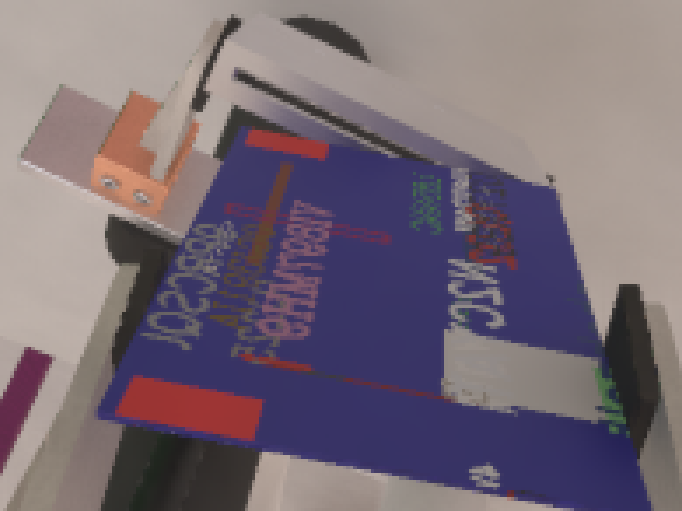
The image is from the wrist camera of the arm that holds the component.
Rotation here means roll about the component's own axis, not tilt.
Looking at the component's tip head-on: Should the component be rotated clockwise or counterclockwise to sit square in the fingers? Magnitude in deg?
7.6° clockwise
